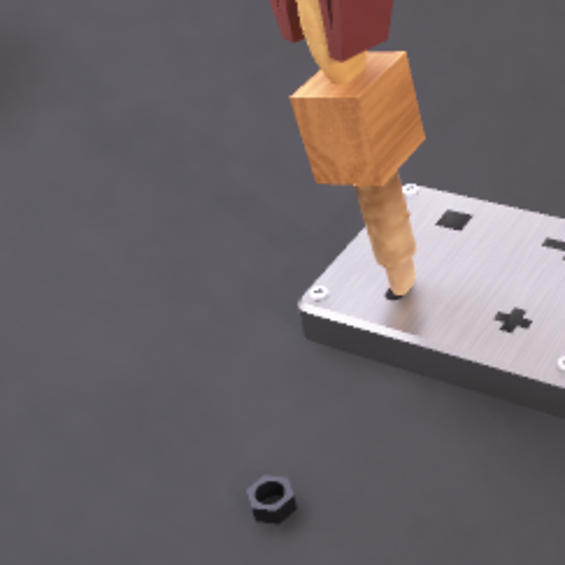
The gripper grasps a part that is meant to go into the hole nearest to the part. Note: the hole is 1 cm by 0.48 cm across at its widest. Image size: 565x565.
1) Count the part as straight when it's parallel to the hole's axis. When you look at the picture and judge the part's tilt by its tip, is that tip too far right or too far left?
The tip is too far right.

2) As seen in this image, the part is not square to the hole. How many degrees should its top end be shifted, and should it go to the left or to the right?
8 degrees, to the right

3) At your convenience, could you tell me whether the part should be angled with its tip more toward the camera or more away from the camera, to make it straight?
Away

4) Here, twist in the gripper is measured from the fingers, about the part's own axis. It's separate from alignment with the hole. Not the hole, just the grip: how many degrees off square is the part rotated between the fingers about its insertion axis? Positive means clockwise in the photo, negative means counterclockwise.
-18°

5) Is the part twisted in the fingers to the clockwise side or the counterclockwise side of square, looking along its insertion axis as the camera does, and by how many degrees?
the counterclockwise side, 18 degrees

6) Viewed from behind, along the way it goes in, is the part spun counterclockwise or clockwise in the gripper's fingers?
counterclockwise

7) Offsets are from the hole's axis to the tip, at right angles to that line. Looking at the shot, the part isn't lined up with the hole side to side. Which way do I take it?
Left

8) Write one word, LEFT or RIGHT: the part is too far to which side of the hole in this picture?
RIGHT
